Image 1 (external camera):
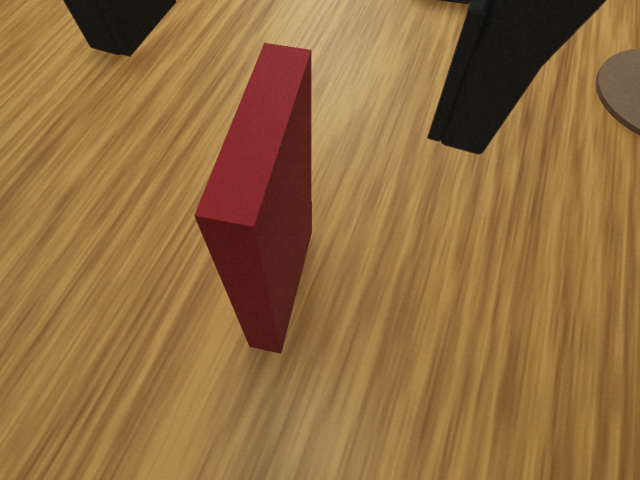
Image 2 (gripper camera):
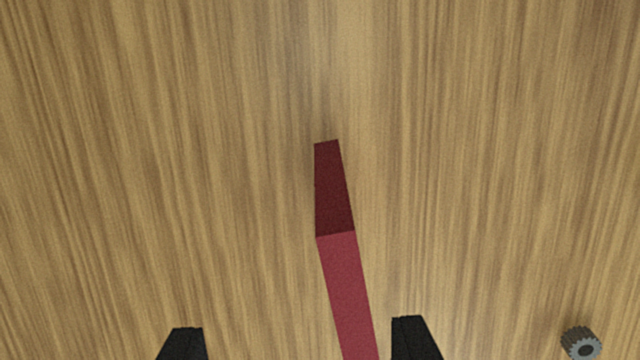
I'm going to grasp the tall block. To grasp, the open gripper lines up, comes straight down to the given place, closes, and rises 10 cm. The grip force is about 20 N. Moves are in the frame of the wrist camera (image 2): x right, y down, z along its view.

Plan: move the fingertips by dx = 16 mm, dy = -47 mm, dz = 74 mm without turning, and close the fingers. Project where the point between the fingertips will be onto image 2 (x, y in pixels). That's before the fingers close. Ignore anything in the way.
(339, 189)

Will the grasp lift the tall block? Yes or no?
Yes
